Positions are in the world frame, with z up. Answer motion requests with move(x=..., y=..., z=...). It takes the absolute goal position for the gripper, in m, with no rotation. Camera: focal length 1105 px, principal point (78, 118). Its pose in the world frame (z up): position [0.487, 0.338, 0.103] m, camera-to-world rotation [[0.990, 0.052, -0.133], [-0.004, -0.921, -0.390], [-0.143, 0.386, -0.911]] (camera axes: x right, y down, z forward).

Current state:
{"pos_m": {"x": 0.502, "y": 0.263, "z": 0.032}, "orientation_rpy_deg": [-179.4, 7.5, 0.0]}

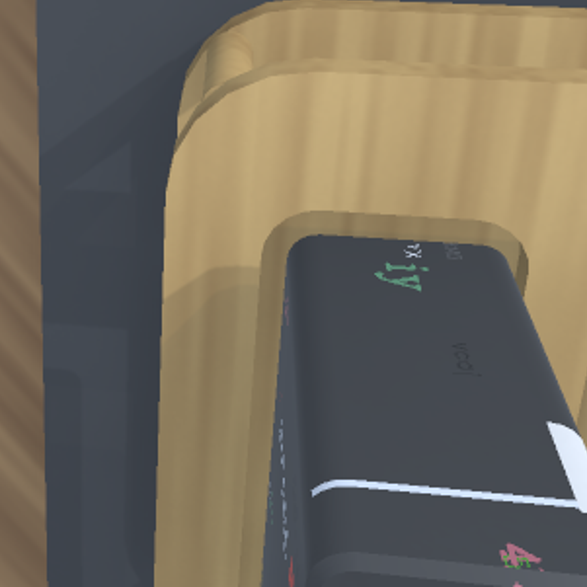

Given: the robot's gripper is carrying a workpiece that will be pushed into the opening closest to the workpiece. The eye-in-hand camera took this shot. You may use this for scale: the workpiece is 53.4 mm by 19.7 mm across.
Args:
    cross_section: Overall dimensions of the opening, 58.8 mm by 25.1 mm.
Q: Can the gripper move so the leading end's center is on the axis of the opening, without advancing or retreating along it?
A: move(x=0.503, y=0.260, z=0.032)

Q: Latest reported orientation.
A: [-179.4, 7.5, 0.0]
